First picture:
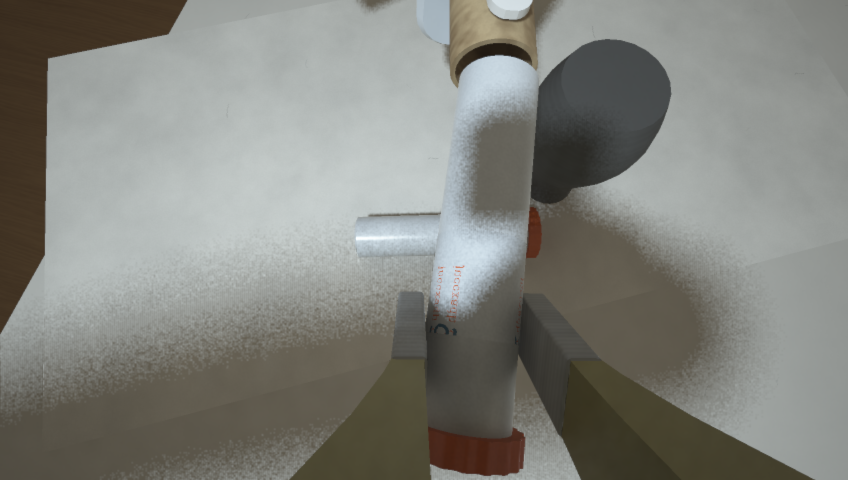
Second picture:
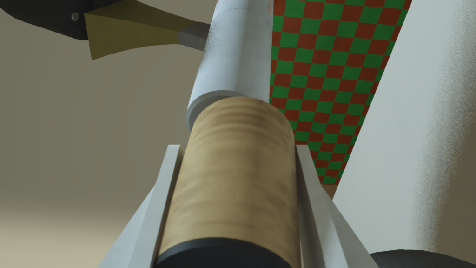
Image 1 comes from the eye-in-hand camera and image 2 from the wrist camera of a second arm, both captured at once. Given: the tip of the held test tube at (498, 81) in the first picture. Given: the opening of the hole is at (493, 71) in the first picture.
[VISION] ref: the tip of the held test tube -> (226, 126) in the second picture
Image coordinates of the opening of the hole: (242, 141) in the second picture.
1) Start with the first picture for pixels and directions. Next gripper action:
Swing the held test tube's tail end 7° right, pivoting on its tip. Shift the held test tube 1.8 mm left and 5.7 mm farther from the camera. Then push it straight in.
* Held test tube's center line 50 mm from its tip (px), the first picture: (483, 218)
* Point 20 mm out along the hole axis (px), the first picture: (494, 119)
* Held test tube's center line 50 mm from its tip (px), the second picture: (238, 47)
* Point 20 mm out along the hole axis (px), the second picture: (246, 108)
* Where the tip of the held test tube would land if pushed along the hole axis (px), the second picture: (223, 141)
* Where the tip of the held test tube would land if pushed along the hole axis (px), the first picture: (497, 59)
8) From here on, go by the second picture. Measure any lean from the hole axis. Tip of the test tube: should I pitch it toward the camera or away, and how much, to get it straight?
Toward, 7°
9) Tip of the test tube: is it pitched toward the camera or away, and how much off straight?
Away, 7°
